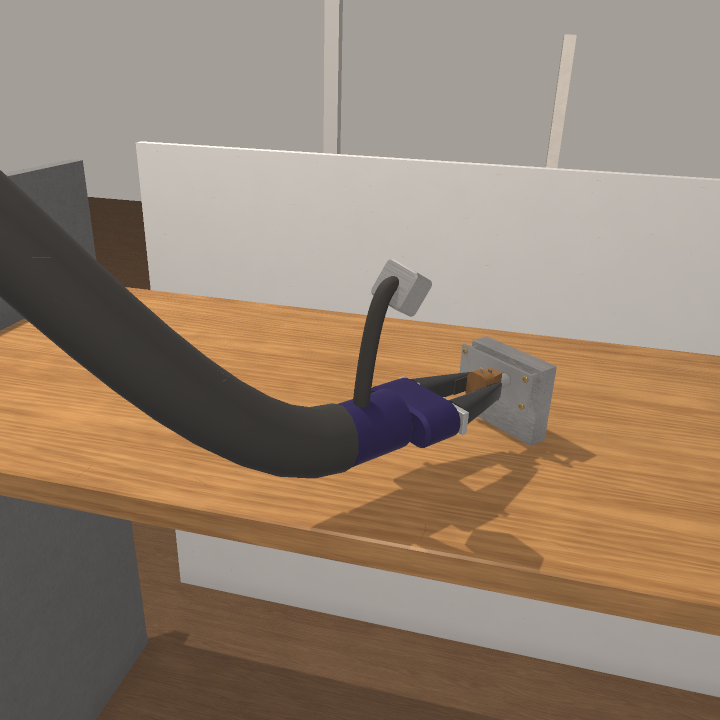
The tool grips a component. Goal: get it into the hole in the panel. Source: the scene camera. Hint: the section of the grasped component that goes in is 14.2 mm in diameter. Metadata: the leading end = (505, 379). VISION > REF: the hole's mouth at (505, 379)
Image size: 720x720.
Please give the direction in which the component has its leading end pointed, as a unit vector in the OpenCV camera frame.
[0.80, -0.22, 0.56]

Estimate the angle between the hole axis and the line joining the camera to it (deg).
45°

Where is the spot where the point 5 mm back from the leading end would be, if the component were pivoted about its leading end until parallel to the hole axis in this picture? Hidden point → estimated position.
(501, 380)

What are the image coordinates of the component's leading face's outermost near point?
(509, 378)

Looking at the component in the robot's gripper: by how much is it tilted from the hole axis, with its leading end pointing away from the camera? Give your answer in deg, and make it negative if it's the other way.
0

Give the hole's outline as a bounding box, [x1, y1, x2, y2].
[499, 372, 511, 386]

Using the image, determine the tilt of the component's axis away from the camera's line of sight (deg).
45°

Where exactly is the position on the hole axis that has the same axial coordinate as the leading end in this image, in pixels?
(503, 380)

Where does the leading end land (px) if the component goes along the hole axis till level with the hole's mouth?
(507, 378)

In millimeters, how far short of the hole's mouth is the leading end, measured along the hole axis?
2.8 mm

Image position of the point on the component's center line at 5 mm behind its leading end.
(501, 380)

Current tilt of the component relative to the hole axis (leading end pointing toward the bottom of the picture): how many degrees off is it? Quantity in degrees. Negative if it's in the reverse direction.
0

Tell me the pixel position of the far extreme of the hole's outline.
(500, 381)

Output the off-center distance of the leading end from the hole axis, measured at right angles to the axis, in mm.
2.6 mm
